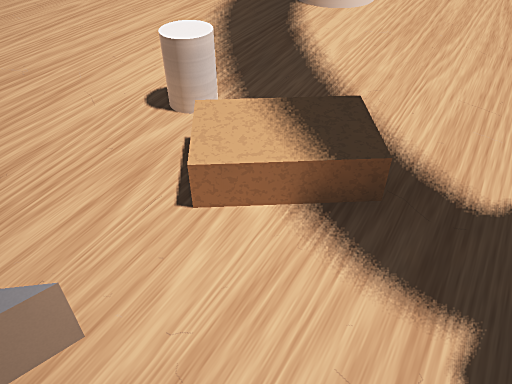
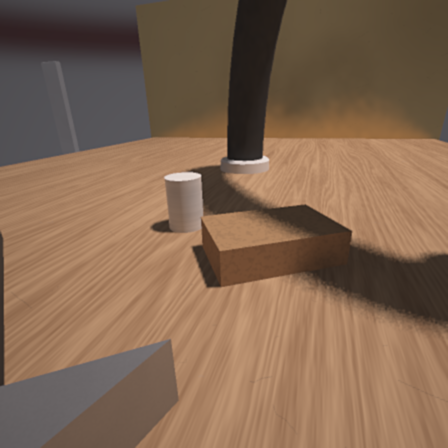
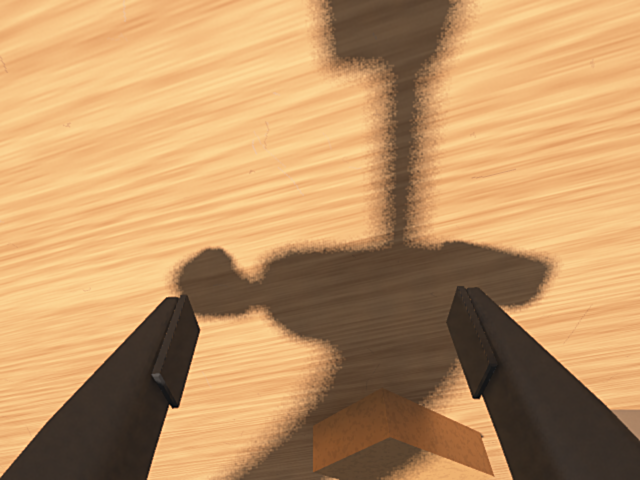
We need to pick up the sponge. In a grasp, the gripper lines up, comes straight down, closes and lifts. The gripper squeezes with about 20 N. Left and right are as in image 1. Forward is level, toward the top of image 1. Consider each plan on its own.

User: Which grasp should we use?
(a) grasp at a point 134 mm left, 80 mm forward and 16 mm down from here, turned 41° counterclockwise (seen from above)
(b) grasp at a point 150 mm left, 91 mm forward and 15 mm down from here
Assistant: (a)

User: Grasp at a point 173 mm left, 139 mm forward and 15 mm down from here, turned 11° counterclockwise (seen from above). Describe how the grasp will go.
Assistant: A finger hits the sponge on the way in.

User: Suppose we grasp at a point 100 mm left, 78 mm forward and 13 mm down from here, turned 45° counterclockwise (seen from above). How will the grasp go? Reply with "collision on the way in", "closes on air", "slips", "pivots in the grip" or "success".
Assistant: success

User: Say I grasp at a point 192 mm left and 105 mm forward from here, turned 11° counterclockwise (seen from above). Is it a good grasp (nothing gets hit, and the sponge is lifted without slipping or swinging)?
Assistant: No

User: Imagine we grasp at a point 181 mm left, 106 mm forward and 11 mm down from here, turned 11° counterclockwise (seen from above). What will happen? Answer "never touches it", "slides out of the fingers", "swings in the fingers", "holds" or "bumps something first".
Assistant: slides out of the fingers

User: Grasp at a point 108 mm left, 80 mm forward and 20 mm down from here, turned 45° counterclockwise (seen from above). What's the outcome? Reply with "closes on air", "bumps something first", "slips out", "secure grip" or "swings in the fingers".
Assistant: secure grip

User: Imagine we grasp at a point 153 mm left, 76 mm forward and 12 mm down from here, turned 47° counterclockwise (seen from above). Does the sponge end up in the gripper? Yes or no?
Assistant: Yes

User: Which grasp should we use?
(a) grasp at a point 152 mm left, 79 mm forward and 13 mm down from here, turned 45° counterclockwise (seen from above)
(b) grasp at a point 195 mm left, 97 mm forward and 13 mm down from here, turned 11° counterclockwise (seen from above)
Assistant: (a)

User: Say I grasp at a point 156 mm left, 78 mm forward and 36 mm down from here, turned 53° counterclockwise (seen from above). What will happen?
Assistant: A finger hits the table on the way in.

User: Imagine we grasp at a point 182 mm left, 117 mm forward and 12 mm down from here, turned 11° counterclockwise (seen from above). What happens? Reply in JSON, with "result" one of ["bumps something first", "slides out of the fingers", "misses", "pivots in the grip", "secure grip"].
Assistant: {"result": "slides out of the fingers"}

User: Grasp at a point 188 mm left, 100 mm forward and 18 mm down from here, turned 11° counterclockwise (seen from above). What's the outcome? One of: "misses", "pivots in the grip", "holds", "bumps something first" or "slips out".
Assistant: slips out

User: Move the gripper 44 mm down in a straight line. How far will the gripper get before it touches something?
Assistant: About 29 mm
